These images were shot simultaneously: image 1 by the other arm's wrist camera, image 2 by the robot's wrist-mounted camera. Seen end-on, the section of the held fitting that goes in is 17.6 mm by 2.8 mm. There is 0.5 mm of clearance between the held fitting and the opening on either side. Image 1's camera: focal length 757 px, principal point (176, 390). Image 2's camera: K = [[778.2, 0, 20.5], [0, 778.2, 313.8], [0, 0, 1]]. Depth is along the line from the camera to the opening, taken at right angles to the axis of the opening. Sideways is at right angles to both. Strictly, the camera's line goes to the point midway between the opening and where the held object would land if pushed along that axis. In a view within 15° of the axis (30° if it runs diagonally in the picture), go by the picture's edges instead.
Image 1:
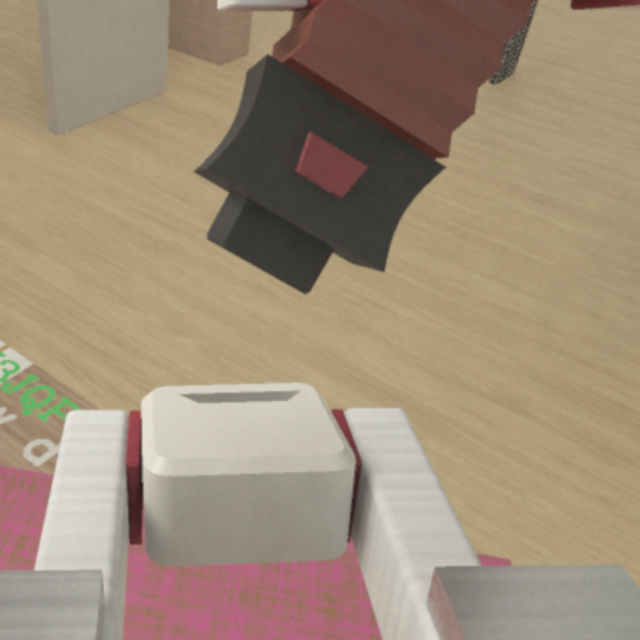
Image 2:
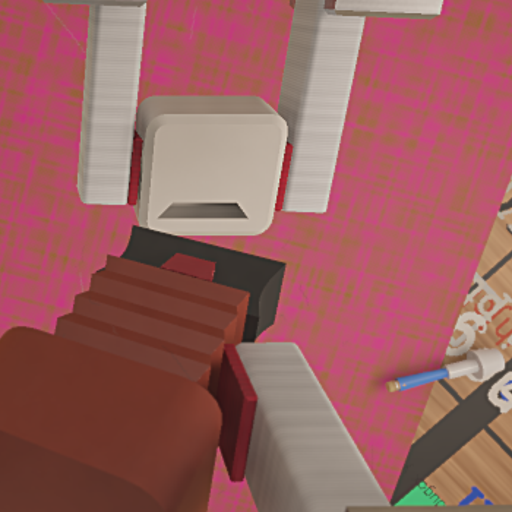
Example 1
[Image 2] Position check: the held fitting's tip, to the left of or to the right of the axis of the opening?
Left

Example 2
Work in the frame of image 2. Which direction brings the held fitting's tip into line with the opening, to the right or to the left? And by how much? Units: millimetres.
1.6 mm right

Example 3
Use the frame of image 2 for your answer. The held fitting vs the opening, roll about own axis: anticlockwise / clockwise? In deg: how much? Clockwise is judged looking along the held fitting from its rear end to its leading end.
1° anticlockwise

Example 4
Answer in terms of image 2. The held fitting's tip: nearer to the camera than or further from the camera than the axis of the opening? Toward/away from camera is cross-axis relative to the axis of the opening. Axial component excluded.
Nearer
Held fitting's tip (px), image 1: (258, 268)
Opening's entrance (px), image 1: (241, 397)
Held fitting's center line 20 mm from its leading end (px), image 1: (330, 140)
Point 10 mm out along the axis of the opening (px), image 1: (243, 336)
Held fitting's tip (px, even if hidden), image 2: (216, 251)
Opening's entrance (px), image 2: (203, 210)
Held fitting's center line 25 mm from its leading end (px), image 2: (167, 330)
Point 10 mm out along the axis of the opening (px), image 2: (214, 230)
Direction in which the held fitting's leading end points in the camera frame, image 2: [0.49, -0.58, 0.65]
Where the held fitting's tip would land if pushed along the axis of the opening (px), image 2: (195, 210)
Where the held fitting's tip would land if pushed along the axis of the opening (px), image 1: (254, 396)
